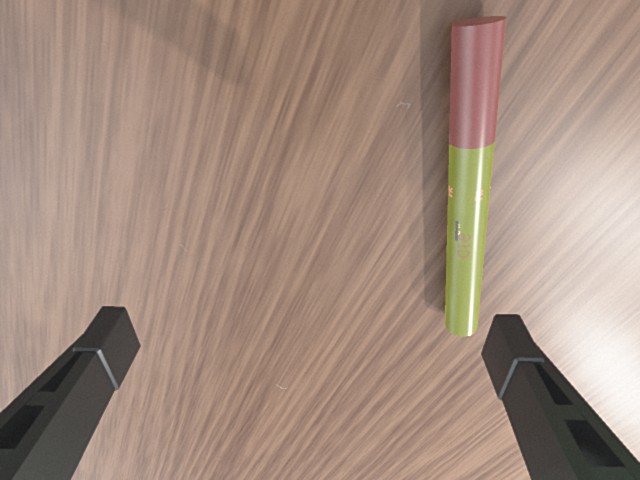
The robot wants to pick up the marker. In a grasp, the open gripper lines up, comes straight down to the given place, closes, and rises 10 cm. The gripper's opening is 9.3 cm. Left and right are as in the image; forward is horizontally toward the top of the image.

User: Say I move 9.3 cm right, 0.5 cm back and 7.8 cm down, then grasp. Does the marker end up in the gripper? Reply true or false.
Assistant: true

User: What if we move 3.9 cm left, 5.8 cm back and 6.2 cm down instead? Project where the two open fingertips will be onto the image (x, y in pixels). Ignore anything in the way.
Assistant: (141, 312) and (333, 316)

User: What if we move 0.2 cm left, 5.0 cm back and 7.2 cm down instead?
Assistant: (218, 287) and (408, 291)

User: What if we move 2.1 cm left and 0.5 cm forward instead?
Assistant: (48, 310) and (406, 318)

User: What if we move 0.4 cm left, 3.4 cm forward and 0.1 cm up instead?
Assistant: (73, 219) and (507, 225)
